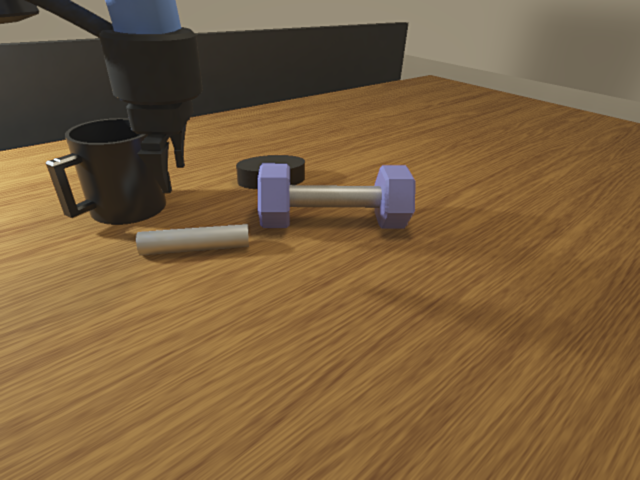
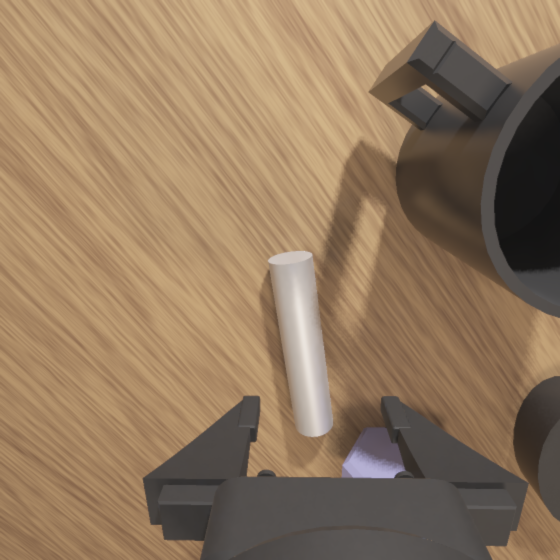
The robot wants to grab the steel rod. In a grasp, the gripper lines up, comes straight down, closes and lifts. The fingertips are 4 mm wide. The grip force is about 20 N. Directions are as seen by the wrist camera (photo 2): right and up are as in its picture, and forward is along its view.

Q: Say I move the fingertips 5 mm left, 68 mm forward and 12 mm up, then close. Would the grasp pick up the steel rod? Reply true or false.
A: true

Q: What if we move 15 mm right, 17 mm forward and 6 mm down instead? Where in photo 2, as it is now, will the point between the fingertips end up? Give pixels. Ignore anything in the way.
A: (351, 403)
